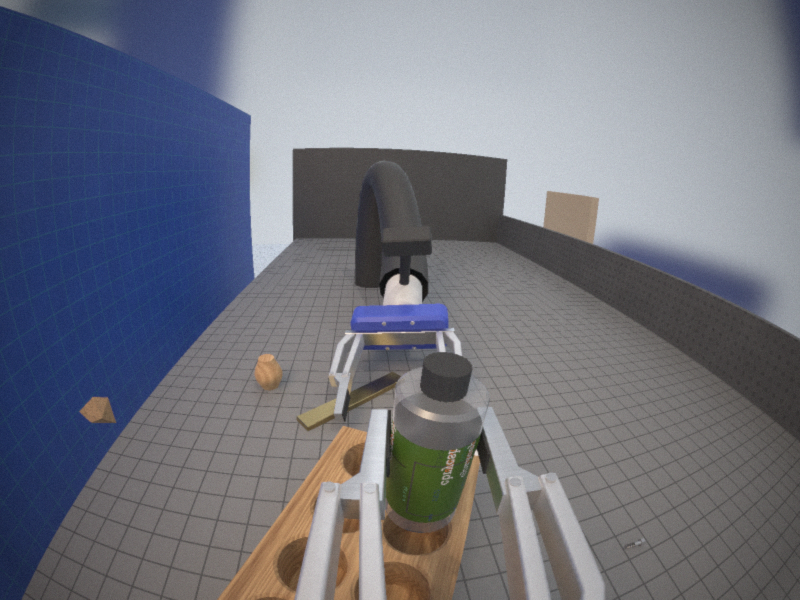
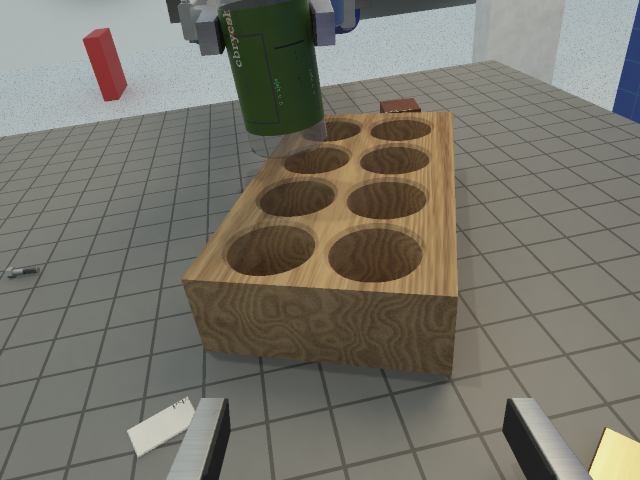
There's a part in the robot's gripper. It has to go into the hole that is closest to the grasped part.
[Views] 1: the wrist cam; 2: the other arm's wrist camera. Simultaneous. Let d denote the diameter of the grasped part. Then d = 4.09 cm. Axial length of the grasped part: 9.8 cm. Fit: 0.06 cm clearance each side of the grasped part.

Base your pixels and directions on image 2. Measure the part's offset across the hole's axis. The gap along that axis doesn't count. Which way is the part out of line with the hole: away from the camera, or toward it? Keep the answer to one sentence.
It is out of line away from the camera.
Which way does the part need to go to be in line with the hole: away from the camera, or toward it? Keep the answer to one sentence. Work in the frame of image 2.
It needs to go toward the camera.
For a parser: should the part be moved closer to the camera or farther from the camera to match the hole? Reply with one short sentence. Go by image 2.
It should be moved closer to the camera.
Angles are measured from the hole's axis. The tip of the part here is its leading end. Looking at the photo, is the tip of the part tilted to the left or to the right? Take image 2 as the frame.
To the right.
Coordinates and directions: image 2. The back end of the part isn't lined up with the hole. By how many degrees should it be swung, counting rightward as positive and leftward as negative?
+2°
